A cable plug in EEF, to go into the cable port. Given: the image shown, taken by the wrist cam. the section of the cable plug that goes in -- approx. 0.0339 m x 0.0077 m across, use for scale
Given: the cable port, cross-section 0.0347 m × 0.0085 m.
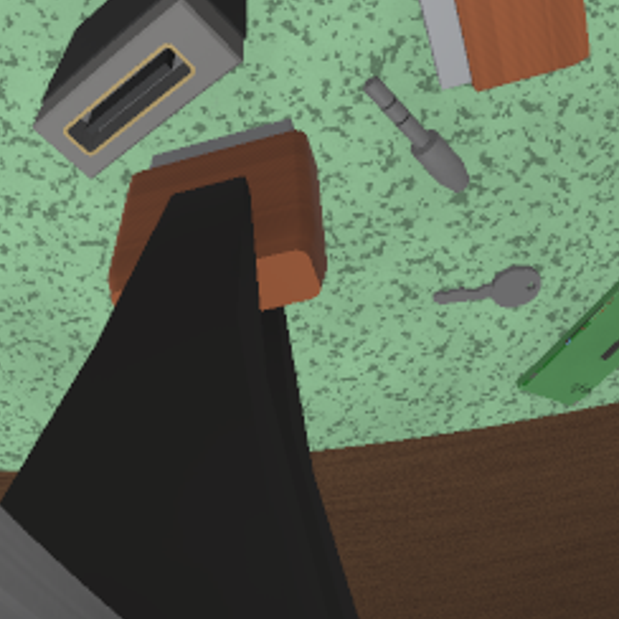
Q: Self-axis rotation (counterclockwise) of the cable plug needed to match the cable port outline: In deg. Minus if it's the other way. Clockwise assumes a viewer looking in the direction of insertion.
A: 22
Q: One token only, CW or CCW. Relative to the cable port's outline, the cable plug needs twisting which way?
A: CCW
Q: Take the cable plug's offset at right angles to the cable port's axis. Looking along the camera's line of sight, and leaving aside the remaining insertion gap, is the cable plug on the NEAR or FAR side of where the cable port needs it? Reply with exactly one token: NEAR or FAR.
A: FAR
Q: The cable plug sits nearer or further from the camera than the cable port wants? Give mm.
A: Further, 4.4 mm.
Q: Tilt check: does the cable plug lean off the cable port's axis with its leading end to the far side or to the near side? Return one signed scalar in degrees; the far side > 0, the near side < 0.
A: 0
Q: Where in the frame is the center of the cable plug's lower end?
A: (225, 150)
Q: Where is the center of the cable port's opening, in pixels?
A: (126, 102)
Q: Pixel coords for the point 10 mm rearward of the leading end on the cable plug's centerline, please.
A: (223, 174)
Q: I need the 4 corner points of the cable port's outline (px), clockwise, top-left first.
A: (65, 131), (167, 45), (193, 71), (90, 153)
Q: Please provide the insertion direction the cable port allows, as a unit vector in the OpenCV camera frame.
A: [-0.02, -0.57, 0.82]
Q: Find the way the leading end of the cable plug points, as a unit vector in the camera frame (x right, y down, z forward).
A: [-0.01, -0.56, 0.83]
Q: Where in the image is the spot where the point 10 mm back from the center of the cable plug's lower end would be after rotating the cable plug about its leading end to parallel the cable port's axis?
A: (223, 174)
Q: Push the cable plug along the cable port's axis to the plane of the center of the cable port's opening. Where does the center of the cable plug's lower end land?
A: (226, 134)
